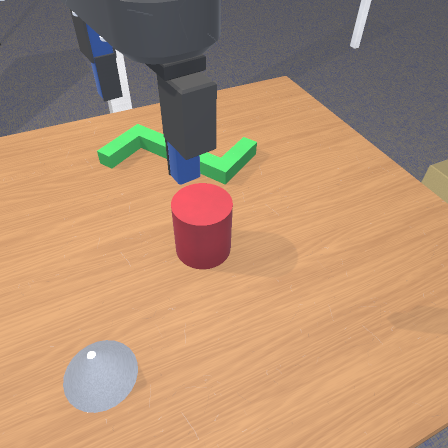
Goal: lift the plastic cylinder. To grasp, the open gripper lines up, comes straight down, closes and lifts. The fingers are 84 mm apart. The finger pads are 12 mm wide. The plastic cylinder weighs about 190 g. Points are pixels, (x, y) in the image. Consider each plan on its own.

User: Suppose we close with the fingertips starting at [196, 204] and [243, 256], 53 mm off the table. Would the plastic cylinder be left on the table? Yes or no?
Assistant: Yes

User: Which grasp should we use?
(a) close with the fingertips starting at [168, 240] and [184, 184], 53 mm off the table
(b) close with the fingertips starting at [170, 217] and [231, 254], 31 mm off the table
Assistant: (b)

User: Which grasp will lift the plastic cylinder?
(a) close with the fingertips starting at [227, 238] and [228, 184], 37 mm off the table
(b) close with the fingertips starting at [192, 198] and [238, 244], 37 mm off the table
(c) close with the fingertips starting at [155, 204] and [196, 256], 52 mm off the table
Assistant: (b)
